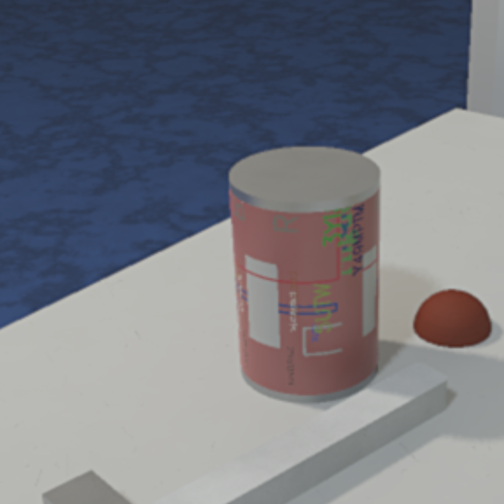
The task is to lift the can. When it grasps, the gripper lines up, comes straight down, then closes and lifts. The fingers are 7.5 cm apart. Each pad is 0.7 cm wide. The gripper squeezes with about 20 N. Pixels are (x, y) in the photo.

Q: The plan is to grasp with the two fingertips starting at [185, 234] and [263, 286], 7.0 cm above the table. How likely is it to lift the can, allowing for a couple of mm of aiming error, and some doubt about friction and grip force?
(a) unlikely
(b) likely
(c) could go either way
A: a
